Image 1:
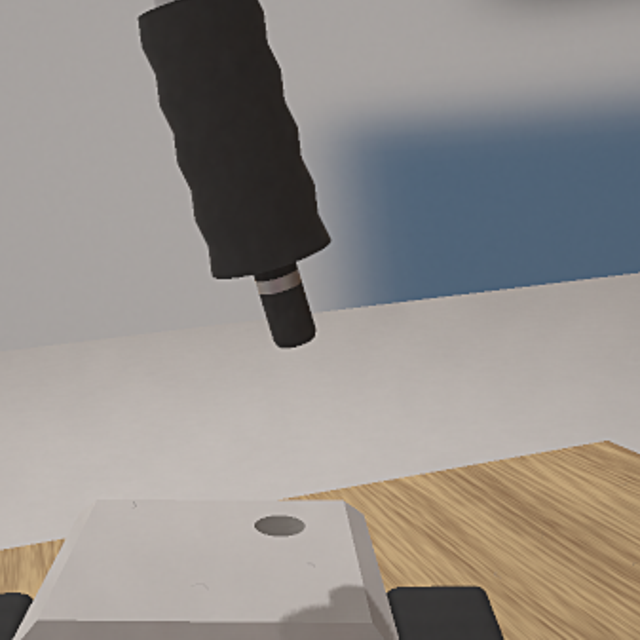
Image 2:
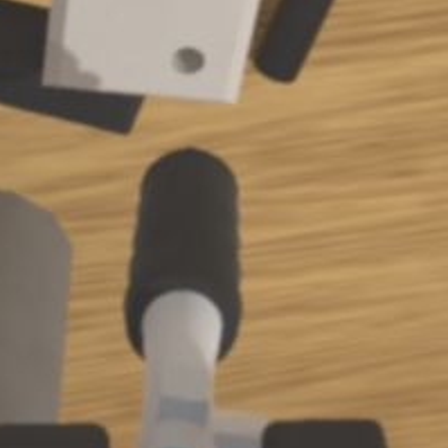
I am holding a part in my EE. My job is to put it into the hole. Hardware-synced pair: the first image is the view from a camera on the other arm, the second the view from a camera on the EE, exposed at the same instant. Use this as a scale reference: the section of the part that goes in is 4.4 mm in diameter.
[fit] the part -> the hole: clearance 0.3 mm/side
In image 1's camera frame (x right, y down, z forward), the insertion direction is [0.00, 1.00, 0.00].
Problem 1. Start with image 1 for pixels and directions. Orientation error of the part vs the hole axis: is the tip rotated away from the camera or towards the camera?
away
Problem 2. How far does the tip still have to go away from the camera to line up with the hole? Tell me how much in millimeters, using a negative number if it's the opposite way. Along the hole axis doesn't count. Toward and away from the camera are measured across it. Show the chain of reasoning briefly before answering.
Image 1: tip at (296, 341), hole at (279, 525)
Image 2: tip at (190, 159), hole at (187, 61)
Let g be the gap along the axis, d the offset away from image 1's camera, and s the offset to the right in image 1
s ≈ 1.7 mm
In image 1 it looks 17.0 mm out along the axis: 0.92 g + 0.38 d = 17.0
In image 2 it looks 0.0 mm across the axis (right is positive): 0.98 d - 0.2 s = 0.0
Solving: g = 18.3 mm, d = 0.3 mm
So: -0.3
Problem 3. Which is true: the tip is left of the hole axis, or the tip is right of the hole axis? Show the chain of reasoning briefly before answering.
Tip at (296, 341), hole at (279, 525)
Gap along the axis ≈ 18.3 mm
Pushed straight in, it lands at (297, 524)
Its miss has a component of 17.6 px right
Scale that way ≈ 10.06 px/mm
Offset = 17.6 / 10.06 = 1.7 mm
So: right
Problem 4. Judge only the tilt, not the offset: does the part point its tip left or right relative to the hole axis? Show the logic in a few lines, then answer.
Tip at (296, 341)
30 mm back along its center line: (209, 51)
If it were straight, that would be at (295, 40)
The difference has a component of 85.0 px left
At about 10.15 px/mm, that's 85.0 / 10.15 = 8.4 mm
Its tail end leans asin(8.4 / 30) = 16° that way, so its tip points right
So: right
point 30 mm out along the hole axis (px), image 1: (278, 223)
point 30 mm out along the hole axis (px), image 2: (191, 218)
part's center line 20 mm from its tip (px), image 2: (186, 242)
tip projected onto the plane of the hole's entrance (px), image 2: (188, 70)
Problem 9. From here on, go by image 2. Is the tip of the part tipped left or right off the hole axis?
right
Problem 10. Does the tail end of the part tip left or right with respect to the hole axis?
left
